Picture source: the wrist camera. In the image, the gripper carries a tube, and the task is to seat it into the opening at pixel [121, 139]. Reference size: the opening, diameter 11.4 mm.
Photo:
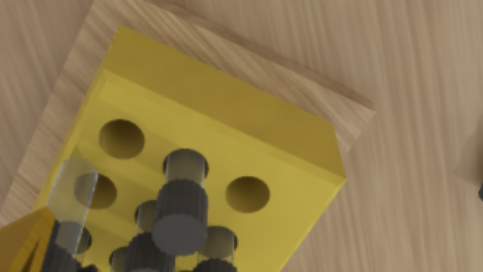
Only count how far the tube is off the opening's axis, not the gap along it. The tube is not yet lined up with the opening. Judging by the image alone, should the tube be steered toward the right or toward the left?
Toward the right
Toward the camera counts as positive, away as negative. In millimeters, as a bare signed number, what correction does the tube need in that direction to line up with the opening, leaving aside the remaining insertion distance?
10
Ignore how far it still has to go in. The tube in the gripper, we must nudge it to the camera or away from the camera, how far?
To the camera, 10 mm.
